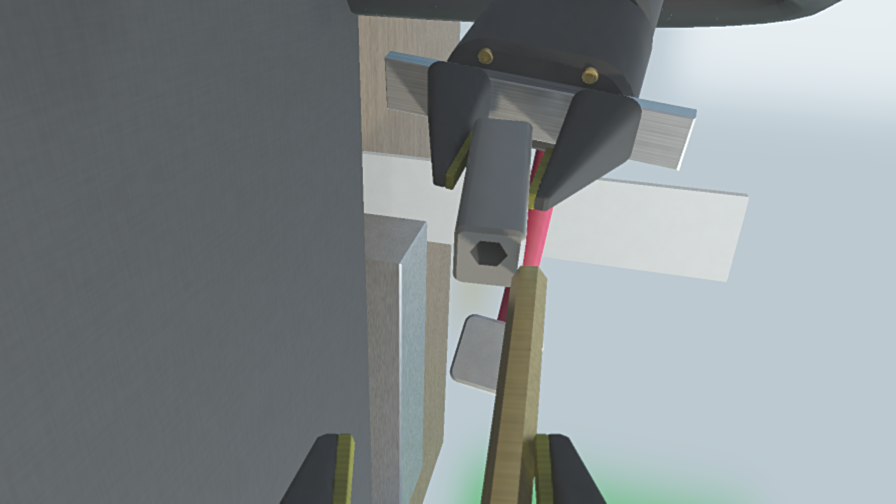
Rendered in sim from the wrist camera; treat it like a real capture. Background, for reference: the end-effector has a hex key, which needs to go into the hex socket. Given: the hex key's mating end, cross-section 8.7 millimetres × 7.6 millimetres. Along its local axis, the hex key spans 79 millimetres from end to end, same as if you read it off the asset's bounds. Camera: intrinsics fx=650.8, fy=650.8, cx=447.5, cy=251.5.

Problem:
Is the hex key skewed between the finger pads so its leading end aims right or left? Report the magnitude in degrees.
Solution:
right, 10°
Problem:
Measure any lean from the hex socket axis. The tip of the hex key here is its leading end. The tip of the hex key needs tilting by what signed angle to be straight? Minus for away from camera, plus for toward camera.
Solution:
+8°
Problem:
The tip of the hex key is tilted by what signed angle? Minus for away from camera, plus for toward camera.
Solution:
-8°
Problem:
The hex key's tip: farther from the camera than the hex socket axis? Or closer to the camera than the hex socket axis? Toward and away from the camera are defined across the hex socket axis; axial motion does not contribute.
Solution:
farther
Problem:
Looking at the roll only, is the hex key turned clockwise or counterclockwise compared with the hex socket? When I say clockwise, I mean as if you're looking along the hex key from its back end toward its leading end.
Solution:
counterclockwise
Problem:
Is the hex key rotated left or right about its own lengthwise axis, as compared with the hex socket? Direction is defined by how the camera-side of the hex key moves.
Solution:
left
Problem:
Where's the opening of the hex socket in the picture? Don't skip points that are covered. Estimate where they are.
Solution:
[488, 253]
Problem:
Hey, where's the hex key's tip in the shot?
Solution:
[529, 276]
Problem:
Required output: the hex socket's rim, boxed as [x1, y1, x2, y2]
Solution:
[470, 240, 507, 266]
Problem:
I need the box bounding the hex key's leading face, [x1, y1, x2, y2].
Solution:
[515, 266, 544, 287]
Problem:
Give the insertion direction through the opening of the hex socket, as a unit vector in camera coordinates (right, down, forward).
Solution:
[0.13, -0.69, 0.72]
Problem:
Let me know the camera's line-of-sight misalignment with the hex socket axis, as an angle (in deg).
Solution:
44°
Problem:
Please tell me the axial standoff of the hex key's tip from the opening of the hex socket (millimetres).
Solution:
3.0 mm
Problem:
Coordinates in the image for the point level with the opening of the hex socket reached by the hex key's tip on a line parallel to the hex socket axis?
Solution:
[530, 268]
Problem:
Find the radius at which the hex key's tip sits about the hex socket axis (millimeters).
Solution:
11.1 mm
